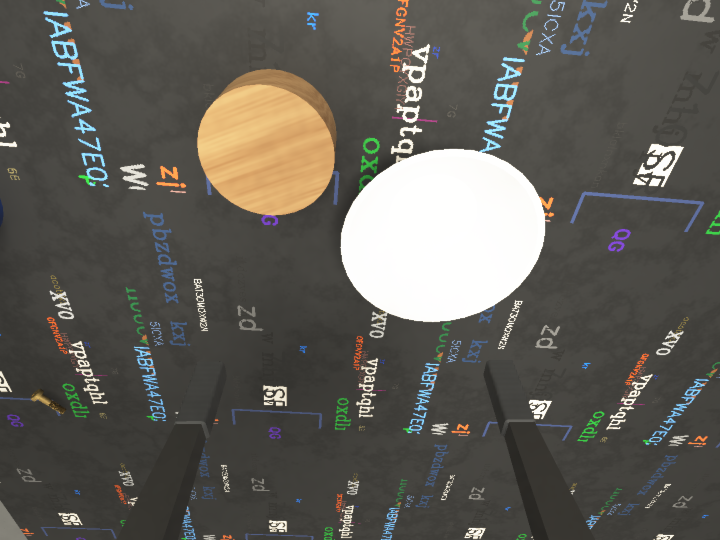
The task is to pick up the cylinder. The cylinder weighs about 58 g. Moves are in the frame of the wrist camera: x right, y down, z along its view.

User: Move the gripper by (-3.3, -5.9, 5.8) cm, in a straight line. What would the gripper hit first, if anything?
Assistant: Nothing

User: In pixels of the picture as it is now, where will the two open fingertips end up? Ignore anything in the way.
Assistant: (188, 201) and (370, 201)

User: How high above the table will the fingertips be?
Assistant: 6.2 cm

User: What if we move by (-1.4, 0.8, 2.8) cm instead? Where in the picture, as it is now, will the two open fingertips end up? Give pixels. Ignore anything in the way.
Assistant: (209, 375) and (425, 374)

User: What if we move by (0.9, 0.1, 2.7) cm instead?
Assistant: (273, 355) and (489, 354)

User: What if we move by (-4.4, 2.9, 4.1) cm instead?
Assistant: (144, 420) and (344, 419)

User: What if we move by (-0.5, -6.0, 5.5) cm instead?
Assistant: (253, 198) and (438, 198)

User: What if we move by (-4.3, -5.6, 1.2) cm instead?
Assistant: (106, 190) and (344, 190)

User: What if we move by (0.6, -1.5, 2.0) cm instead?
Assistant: (259, 313) and (485, 313)

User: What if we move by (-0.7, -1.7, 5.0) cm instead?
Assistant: (243, 300) and (433, 300)

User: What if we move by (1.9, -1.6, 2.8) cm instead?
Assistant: (300, 308) and (515, 308)
